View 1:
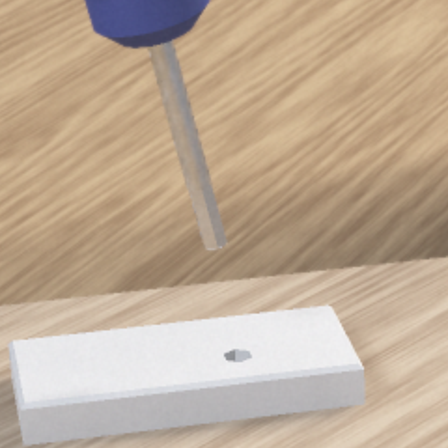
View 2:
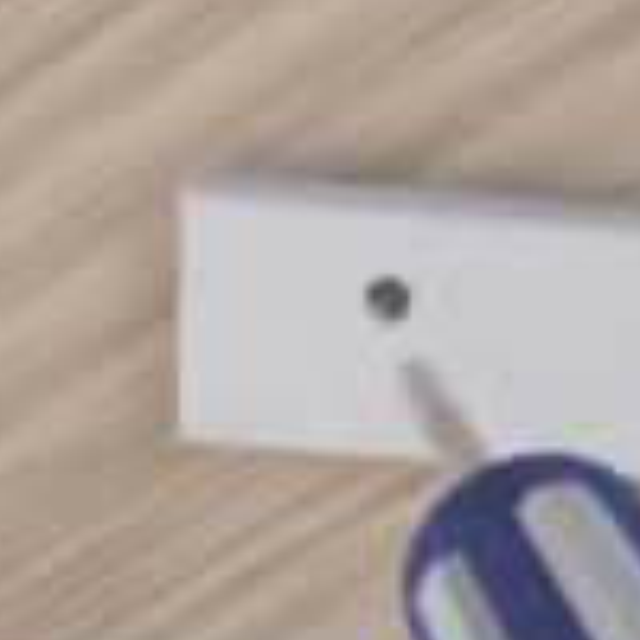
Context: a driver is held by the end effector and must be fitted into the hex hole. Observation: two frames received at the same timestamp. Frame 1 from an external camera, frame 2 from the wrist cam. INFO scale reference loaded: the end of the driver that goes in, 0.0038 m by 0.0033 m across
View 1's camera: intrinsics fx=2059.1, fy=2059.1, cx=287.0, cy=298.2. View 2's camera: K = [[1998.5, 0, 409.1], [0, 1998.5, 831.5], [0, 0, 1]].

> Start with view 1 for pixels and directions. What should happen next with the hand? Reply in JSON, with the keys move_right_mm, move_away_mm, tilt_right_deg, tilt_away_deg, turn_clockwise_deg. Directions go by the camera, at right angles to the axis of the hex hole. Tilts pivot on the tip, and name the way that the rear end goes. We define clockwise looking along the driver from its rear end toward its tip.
{"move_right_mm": 2.5, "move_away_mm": 0.1, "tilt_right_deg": 12, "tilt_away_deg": 2, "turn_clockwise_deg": 2}
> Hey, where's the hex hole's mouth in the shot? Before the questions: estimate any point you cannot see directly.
[237, 355]
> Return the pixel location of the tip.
[215, 245]
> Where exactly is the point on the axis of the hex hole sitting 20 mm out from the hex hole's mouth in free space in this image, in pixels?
[232, 234]
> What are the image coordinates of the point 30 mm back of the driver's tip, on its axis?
[164, 58]
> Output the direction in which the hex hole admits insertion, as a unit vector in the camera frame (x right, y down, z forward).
[0.03, 0.90, 0.43]
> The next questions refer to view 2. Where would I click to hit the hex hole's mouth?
[388, 300]
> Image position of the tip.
[416, 377]
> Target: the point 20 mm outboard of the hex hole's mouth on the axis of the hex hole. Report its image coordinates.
[383, 377]
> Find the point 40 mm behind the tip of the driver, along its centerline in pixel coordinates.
[545, 599]
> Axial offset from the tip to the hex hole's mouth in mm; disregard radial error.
18 mm
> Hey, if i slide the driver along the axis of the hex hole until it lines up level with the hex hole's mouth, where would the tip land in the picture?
[417, 306]
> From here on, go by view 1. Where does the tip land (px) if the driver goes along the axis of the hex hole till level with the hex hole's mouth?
[221, 356]
